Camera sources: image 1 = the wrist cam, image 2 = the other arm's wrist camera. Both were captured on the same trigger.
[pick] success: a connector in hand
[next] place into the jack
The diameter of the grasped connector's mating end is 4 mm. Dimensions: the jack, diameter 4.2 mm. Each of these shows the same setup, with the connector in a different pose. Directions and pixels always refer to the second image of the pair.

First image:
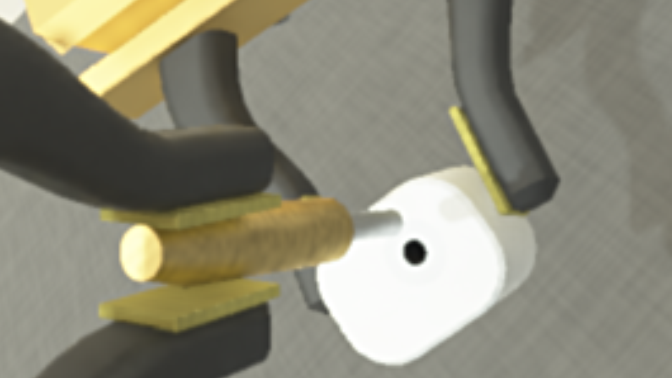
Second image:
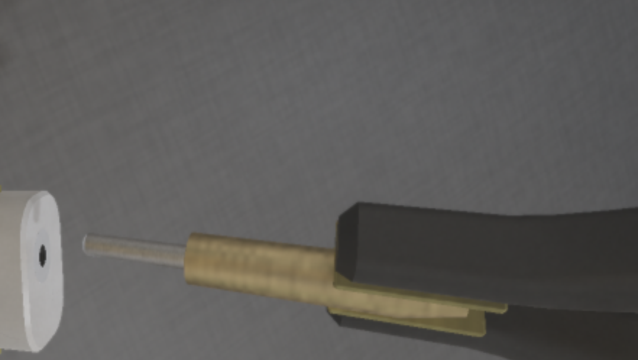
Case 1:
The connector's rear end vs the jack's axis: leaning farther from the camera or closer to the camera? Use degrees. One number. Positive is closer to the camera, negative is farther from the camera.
7

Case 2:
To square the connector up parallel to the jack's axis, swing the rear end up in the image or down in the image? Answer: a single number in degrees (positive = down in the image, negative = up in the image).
-6

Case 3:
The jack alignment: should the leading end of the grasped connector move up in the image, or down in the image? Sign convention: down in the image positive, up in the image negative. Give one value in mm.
2

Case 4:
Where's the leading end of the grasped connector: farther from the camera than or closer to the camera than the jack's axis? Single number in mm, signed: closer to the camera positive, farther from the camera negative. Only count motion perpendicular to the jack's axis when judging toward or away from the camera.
5
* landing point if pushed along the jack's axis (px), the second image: (33, 241)

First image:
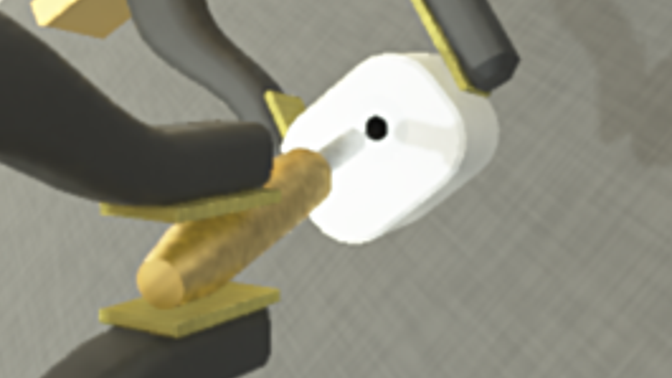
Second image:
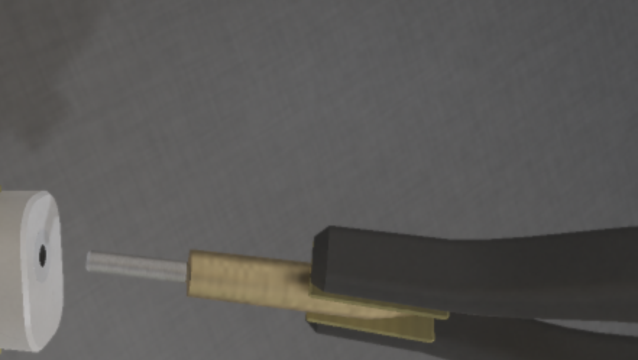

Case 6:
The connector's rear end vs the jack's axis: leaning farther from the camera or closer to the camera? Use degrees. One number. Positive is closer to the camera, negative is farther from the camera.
-11

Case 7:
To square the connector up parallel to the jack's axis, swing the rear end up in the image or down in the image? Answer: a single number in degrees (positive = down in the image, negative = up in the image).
-4

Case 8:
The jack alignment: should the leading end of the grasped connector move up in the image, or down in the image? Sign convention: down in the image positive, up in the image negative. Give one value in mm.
0

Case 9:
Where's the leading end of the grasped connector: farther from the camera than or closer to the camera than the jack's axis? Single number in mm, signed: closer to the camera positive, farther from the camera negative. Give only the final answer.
-1
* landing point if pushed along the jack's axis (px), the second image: (43, 258)

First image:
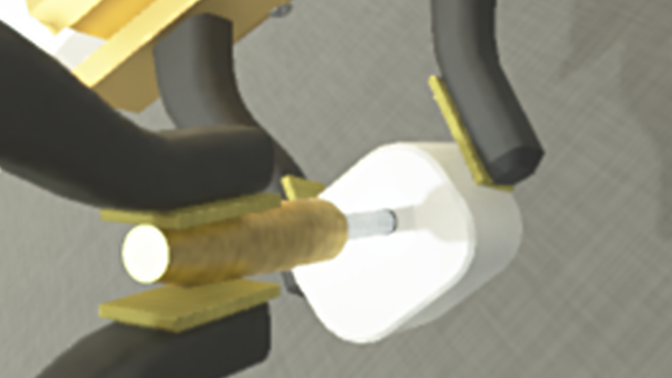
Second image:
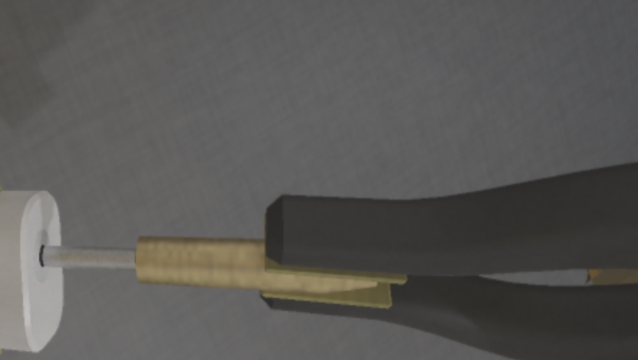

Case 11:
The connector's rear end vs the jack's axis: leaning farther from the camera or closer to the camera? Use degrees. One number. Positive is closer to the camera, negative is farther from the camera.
1

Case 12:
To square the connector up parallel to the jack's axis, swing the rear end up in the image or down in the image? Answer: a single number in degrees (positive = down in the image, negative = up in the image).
0

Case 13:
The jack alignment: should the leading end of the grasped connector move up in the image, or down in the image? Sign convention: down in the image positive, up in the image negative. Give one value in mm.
0

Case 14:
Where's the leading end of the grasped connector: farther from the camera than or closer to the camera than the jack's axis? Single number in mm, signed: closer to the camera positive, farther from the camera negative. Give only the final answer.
0
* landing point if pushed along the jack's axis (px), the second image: (42, 255)

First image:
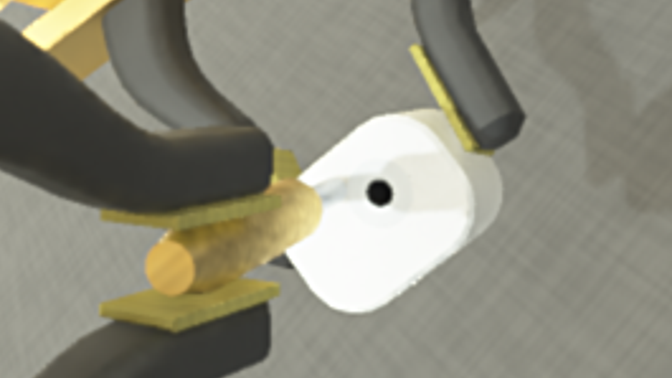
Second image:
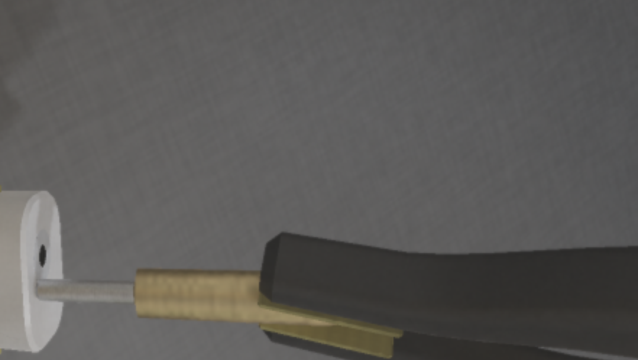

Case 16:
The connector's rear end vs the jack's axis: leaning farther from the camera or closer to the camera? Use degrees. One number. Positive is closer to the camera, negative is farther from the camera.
-2

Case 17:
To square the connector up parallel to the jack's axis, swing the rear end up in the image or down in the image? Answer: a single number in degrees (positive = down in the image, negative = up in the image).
2

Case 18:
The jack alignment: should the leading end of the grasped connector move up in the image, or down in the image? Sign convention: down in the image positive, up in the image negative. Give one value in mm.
-6

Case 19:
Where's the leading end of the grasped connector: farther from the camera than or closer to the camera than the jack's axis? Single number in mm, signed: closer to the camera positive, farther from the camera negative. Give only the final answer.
3
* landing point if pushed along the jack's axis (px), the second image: (36, 289)

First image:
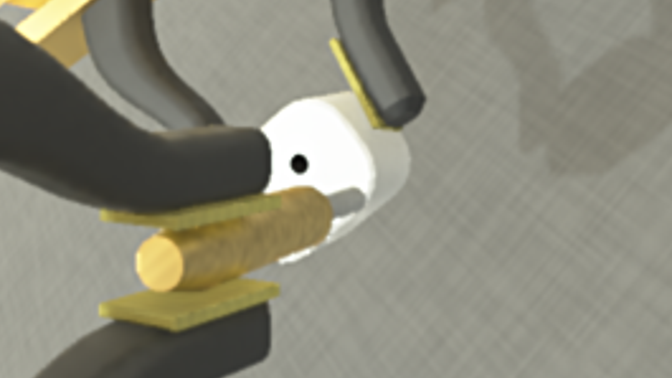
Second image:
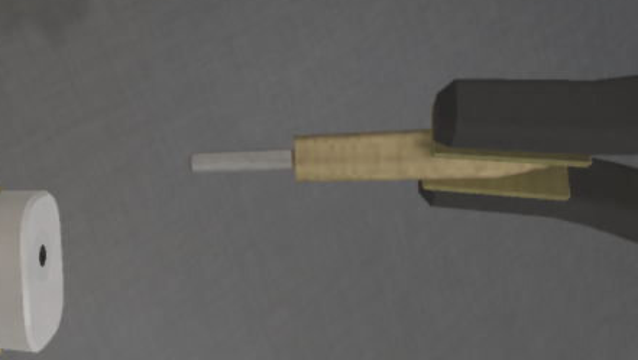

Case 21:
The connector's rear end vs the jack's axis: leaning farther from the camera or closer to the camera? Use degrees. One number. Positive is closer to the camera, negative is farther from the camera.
2

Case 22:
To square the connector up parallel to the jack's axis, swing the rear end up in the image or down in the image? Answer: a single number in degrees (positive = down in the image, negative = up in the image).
1

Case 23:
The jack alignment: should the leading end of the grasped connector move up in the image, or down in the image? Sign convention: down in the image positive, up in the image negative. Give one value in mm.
18

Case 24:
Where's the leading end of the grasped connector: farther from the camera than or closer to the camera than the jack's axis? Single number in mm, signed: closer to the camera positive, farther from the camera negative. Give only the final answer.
-10
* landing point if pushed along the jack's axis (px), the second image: (58, 164)
